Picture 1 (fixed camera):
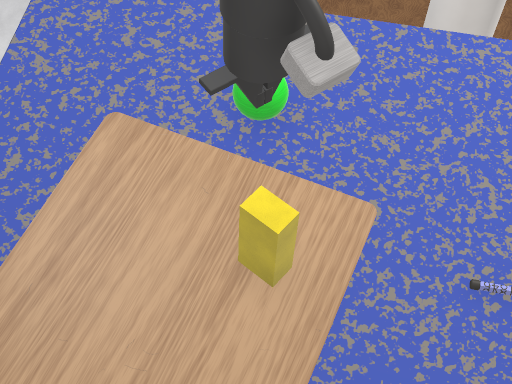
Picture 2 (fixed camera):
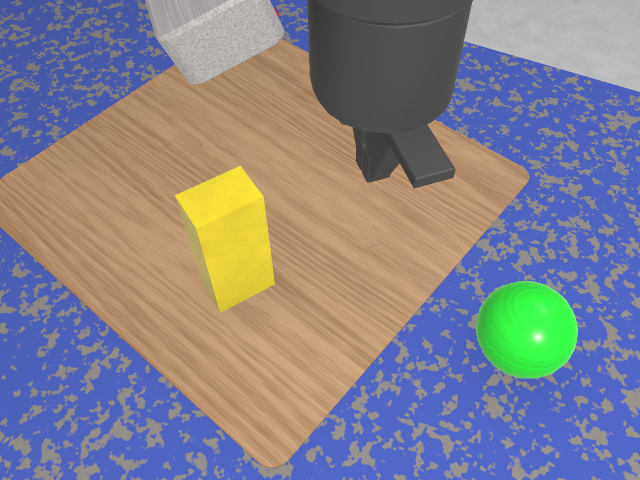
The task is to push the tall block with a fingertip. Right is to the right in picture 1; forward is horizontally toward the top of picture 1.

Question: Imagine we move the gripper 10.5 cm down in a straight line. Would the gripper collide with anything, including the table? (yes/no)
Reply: no
